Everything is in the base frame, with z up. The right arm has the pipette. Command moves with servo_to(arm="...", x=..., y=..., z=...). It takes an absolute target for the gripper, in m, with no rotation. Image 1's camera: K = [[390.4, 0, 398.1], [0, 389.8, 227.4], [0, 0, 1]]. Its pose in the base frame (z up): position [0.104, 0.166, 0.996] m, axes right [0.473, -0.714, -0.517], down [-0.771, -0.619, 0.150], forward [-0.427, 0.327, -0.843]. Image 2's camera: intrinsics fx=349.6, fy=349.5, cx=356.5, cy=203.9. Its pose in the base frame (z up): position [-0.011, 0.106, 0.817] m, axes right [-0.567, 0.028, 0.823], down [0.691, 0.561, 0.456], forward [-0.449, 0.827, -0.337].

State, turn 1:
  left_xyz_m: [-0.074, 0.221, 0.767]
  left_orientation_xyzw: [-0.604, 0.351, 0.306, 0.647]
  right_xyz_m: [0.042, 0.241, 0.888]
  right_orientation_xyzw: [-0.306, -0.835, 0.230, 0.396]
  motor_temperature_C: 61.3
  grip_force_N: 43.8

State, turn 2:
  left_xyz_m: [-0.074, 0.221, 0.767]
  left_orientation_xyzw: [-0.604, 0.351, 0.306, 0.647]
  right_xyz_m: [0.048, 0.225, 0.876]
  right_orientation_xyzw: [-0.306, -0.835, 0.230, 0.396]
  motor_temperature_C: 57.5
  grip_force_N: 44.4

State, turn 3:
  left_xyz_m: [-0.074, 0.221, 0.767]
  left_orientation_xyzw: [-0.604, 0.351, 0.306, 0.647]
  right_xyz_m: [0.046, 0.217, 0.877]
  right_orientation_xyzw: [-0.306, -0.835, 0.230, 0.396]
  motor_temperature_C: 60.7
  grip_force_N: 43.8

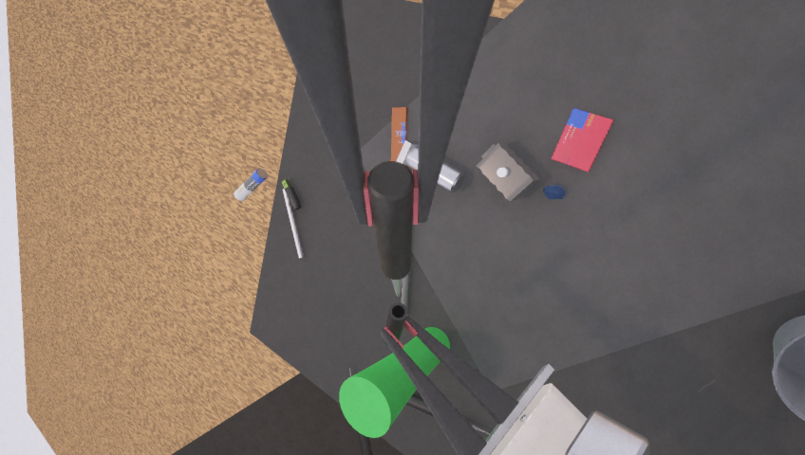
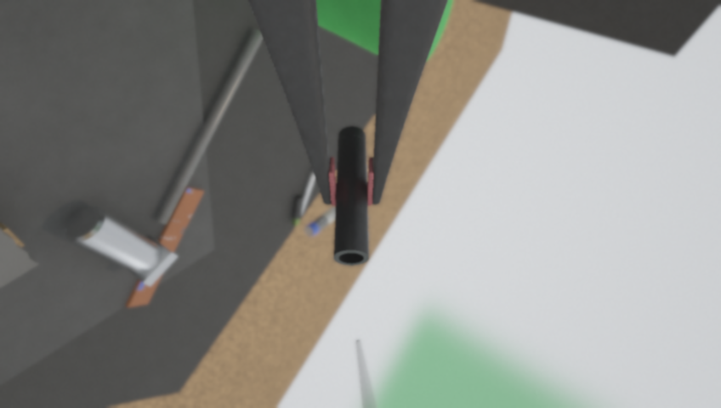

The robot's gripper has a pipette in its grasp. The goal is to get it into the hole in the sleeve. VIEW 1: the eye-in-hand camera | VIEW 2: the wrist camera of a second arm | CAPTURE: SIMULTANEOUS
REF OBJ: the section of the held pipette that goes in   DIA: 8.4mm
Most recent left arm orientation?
[-0.604, 0.351, 0.306, 0.647]

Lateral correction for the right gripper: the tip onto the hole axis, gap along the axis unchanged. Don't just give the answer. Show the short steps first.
Now at [0.046, 0.217, 0.877]
Move by [0.001, -0.002, -0.002]
x: 0.046 + 0.001 = 0.047
y: 0.217 - 0.002 = 0.215
z: 0.877 - 0.002 = 0.875
Final answer: servo_to(arm="right", x=0.047, y=0.215, z=0.875)
